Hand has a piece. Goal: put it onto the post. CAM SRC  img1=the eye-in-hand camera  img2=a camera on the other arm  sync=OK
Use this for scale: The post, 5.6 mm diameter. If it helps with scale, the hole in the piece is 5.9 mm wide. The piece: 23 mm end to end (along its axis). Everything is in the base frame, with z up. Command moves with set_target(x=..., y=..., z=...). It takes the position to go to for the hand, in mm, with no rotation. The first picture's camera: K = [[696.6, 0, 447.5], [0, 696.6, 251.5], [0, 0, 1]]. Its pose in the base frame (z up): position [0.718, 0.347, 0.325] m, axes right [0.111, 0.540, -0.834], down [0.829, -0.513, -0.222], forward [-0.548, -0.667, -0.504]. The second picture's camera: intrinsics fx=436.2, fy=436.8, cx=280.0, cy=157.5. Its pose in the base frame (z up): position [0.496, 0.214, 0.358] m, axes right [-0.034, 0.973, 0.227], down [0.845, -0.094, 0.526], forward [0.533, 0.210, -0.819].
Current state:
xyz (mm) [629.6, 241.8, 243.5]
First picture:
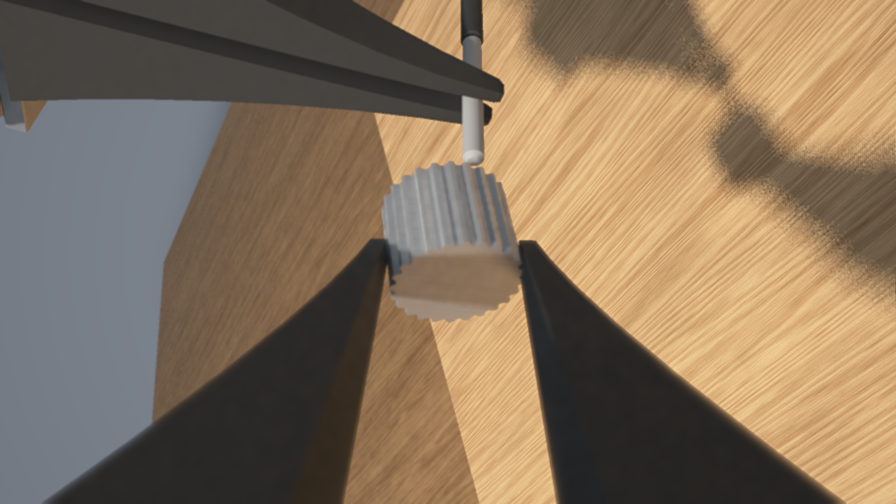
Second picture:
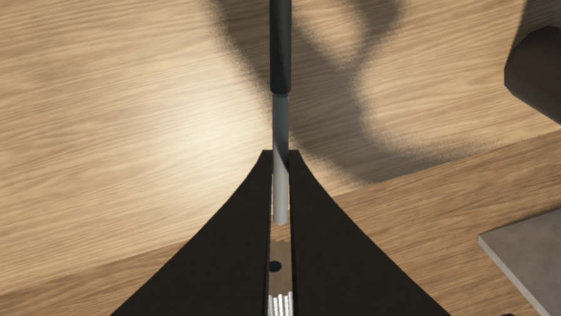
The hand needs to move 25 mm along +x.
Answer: set_target(x=654.6, y=241.8, z=243.5)
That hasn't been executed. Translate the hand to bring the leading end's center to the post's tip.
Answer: set_target(x=615.6, y=245.7, z=235.4)
